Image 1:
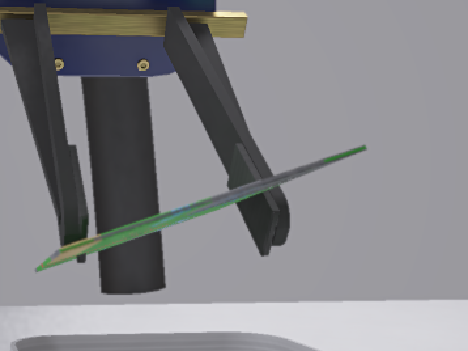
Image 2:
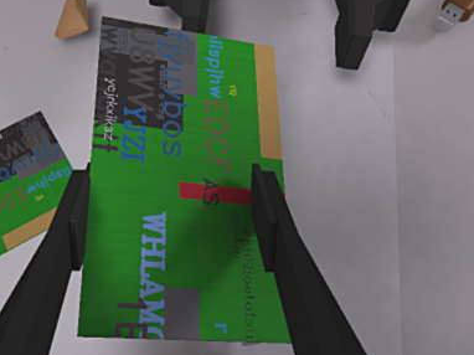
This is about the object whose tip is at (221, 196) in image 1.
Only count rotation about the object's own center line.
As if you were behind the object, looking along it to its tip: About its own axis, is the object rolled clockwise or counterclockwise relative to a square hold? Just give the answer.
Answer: clockwise
